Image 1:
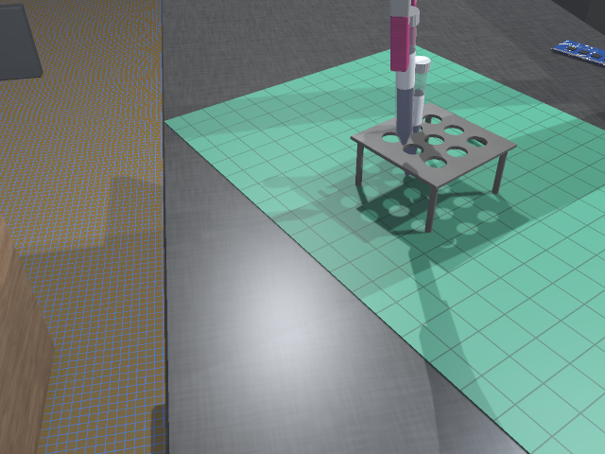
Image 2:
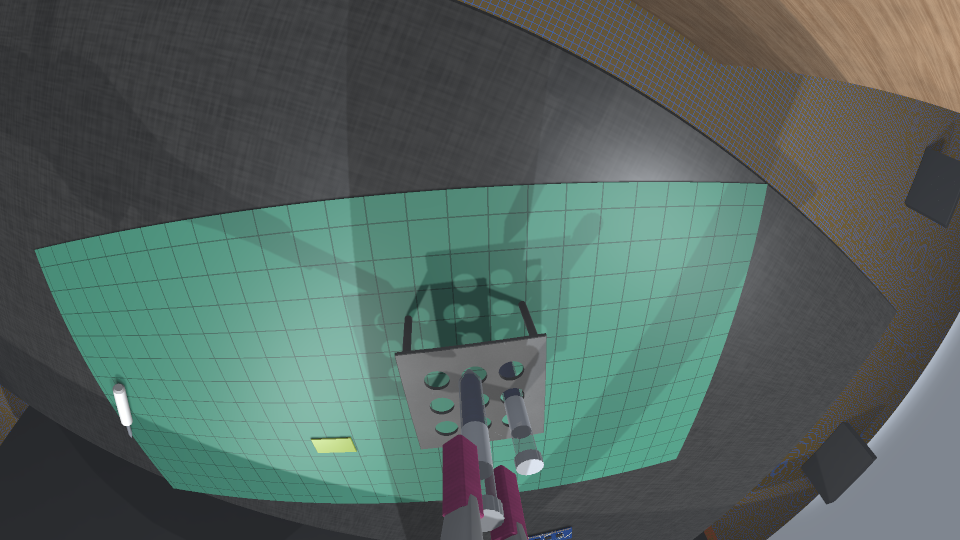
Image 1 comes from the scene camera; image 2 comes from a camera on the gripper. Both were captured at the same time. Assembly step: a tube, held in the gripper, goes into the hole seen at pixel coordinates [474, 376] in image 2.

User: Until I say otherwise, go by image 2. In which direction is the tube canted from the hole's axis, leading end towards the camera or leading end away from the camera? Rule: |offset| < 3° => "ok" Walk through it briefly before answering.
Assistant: If it were straight, the tube would be seen about 42° from end-on
It's seen about 34° from end-on
Its back end leans 42 - 34 = 8° towards the camera, so its leading end points away from the camera
So: Away
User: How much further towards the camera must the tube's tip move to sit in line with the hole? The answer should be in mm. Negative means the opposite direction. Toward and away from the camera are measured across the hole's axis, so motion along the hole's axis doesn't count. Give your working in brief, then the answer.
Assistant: Image 2: leading end at (469, 371), hole at (474, 376)
Image 1: leading end at (403, 144), hole at (413, 149)
Let g be the gap along the axis, d the offset away from image 2's camera, and s the offset to the right in image 2
s ≈ -2.5 mm
In image 2 it looks -3.2 mm out along the axis: 0.68 g + 0.73 d + 0.01 s = -3.2
In image 1 it looks -6.7 mm across the axis (right is positive): 0.64 d - 0.77 s = -6.7
Solving: g = 9.8 mm, d = -13.5 mm
So: -13.5
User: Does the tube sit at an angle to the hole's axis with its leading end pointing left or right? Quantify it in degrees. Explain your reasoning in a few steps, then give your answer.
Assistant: Leading end at (469, 371)
50 mm back along its center line: (474, 434)
If it were straight, that would be at (479, 444)
The difference has a component of 3.1 px left
At about 2.29 px/mm, that's 3.1 / 2.29 = 1.4 mm
Its back end leans asin(1.4 / 50) = 2° that way, so its leading end points right
So: 2° right
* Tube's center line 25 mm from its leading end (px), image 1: (404, 114)
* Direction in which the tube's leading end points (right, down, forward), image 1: [0.10, 0.71, 0.70]
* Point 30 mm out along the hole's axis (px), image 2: (480, 414)
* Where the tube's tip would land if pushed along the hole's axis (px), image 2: (467, 359)
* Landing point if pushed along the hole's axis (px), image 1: (402, 157)
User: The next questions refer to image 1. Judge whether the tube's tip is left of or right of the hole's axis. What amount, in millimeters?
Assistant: 6.8 mm left
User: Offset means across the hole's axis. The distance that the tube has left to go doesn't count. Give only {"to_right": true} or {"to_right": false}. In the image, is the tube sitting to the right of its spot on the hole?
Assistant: {"to_right": false}
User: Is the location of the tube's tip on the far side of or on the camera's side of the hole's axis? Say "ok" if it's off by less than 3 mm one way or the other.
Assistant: Camera's side
